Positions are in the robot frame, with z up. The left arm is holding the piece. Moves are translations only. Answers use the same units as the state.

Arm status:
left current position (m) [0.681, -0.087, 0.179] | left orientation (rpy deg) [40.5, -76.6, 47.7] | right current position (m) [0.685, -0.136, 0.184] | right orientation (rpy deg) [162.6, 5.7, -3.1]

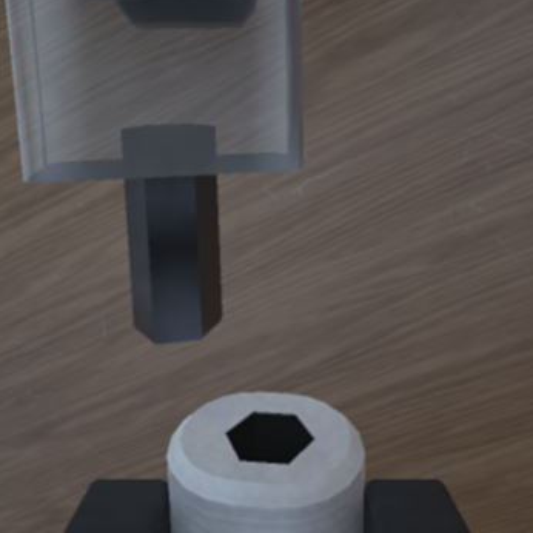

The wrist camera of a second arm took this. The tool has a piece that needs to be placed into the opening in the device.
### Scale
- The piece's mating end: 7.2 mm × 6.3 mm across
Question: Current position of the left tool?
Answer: [0.681, -0.087, 0.179]

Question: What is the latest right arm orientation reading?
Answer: [162.6, 5.7, -3.1]
